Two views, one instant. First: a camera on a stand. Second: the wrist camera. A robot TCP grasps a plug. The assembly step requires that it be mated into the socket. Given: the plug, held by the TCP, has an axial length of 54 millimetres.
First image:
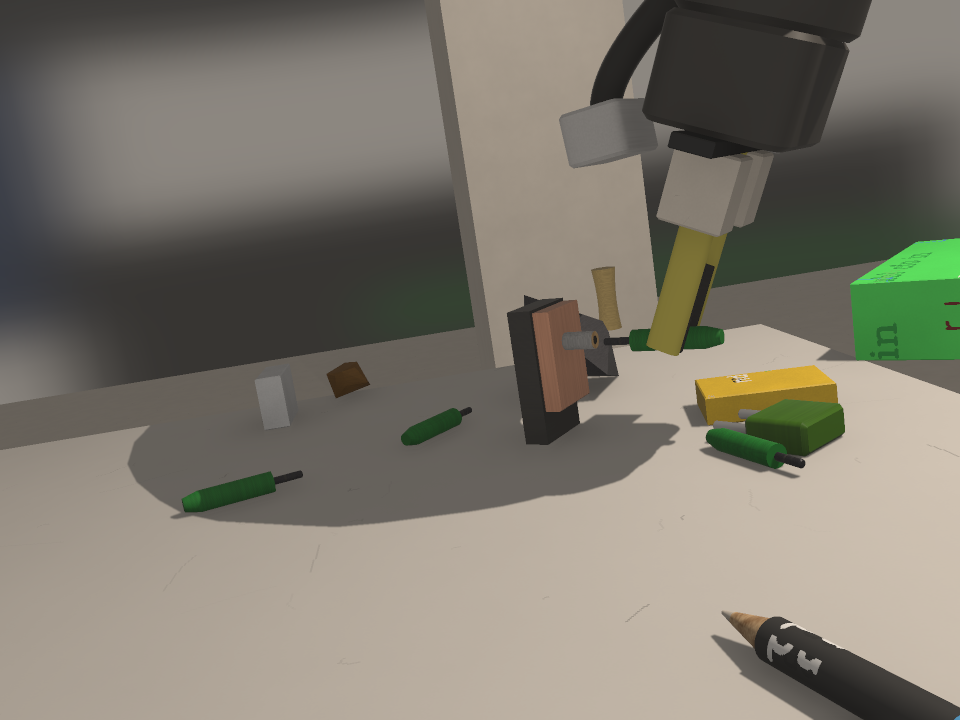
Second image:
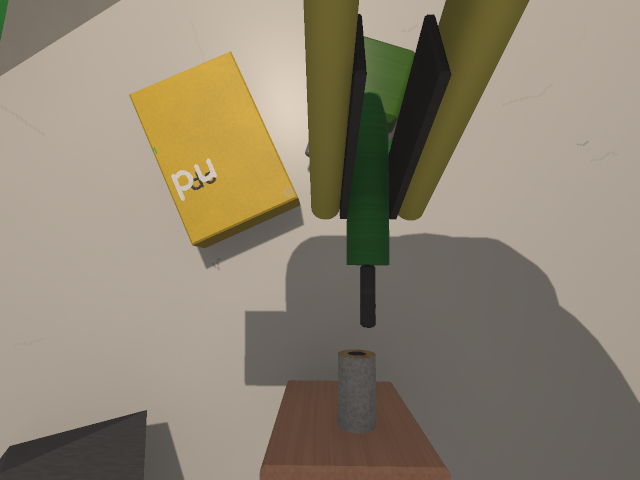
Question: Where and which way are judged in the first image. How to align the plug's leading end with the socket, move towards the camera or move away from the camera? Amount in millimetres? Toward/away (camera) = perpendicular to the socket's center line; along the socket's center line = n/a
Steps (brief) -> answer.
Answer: The first image: leading end at (604, 341), socket at (595, 339)
The second image: leading end at (367, 326), socket at (356, 353)
Let g be the gap along the axis, d the offset away from the first image's camera, and s the offset downward in the first image
s ≈ 1.1 mm
In the first image it looks 4.2 mm out along the axis: 0.9 g + 0.43 d = 4.2
In the second image it looks 2.5 mm across the axis (right is positive): -1.0 d + 0.09 s = 2.5
Solving: g = 5.8 mm, d = -2.4 mm
Answer: 2.4 mm away

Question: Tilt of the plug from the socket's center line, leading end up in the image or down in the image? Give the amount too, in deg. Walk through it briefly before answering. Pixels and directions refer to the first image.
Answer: Leading end at (604, 341)
50 mm back along its center line: (712, 336)
If it were straight, that would be at (712, 336)
The difference has a component of 0.0 px up in the image
At about 2.36 px/mm, that's 0.0 / 2.36 = 0.0 mm
Its rear end leans asin(0.0 / 50) = 0° that way
Answer: 0°
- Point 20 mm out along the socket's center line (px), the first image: (635, 337)
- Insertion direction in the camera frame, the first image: [-0.84, 0.03, 0.54]
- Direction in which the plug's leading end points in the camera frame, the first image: [-0.84, 0.03, 0.54]
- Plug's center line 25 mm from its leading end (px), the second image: (367, 217)
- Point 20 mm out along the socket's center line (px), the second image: (356, 263)
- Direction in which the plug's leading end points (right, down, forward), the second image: [-0.01, 0.99, -0.10]
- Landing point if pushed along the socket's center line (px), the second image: (368, 353)
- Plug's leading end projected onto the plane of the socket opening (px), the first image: (592, 342)
